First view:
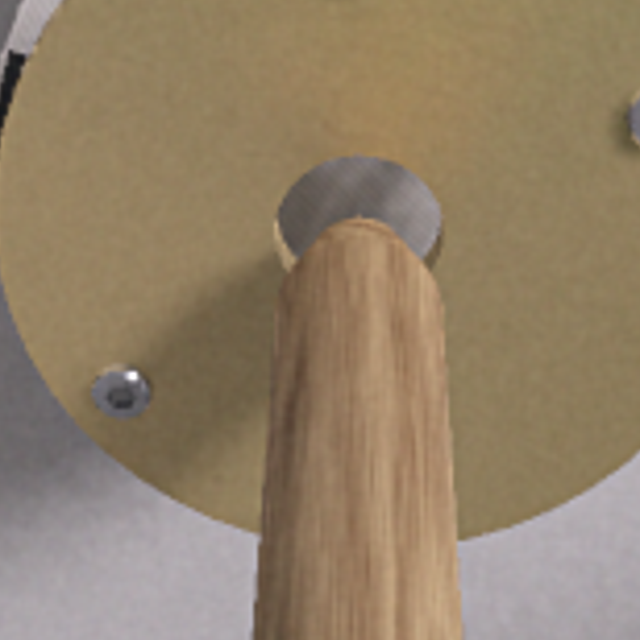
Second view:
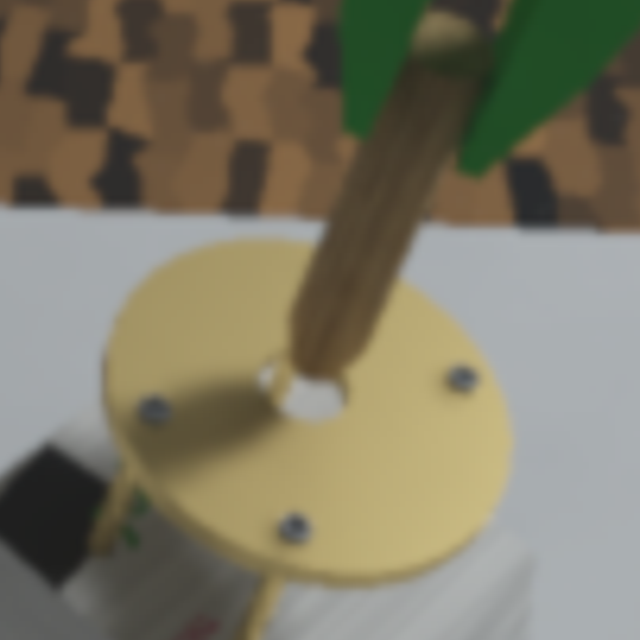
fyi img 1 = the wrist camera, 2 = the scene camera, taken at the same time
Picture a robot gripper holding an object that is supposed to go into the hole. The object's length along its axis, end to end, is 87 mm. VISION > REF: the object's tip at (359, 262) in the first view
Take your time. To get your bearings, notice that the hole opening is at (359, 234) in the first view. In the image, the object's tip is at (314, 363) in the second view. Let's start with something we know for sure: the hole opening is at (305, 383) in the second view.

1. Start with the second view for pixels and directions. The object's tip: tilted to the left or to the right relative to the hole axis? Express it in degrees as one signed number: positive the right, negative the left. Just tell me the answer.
0
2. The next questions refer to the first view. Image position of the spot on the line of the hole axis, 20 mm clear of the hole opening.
(358, 334)
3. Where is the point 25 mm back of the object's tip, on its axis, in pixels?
(358, 396)
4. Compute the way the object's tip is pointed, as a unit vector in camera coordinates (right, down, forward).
[0.01, -0.69, 0.72]
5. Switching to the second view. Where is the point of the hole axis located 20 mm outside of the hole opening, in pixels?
(334, 316)
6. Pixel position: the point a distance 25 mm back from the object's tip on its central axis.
(350, 277)
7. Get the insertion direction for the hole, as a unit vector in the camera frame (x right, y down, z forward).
[-0.25, 0.76, 0.60]
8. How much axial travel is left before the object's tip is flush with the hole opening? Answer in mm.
6.0 mm
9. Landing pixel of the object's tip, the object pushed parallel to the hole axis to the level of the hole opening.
(305, 383)
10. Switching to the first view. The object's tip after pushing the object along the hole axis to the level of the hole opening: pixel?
(359, 233)
